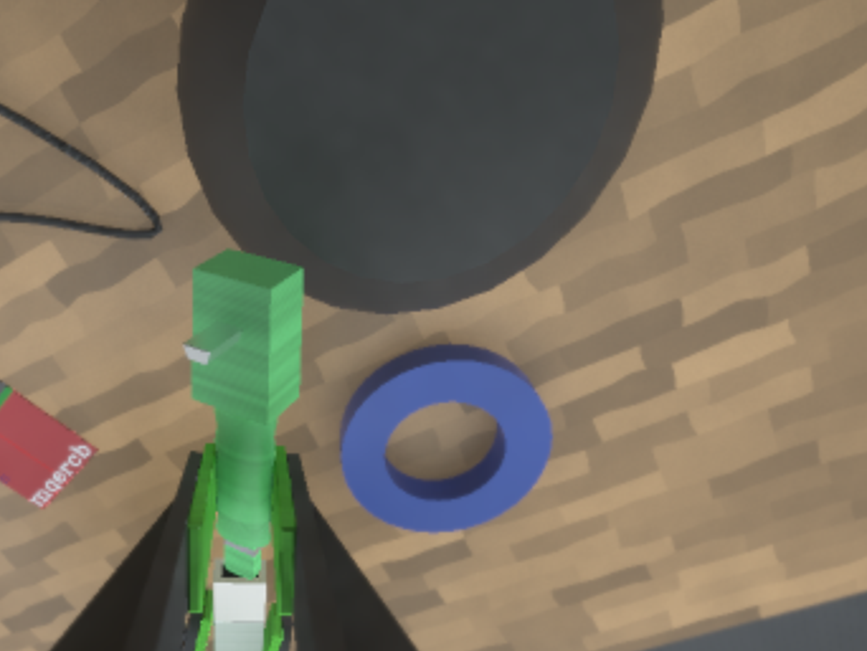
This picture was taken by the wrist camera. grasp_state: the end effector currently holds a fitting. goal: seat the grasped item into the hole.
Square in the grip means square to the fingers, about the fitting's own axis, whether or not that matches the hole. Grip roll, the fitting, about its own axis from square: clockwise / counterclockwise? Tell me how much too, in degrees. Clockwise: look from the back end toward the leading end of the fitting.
Clockwise, 31°
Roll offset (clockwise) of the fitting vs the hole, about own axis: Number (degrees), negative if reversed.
31
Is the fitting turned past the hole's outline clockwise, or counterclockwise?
clockwise
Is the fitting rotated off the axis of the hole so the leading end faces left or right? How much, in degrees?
0°
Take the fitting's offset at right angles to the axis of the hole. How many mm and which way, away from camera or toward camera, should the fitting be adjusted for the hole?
4.1 mm away from the camera.
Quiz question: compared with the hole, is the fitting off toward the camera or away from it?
Toward it
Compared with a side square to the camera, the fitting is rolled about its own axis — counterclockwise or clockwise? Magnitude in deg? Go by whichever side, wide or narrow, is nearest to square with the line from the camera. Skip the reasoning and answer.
Clockwise, 31°
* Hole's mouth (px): (240, 570)
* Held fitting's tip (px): (242, 571)
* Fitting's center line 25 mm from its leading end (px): (244, 476)
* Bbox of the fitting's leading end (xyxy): [227, 562, 257, 580]
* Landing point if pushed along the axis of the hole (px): (242, 585)
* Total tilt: 0°
